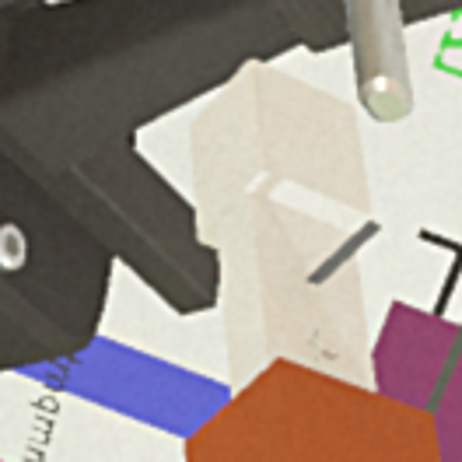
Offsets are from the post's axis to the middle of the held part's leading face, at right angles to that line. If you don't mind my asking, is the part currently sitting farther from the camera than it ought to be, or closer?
closer
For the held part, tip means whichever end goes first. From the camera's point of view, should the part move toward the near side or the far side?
Toward the far side.
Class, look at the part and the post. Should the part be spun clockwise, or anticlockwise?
clockwise
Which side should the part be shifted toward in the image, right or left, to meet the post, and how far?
Right, 9.1 mm
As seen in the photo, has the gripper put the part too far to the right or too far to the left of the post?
It has put it too far to the left.
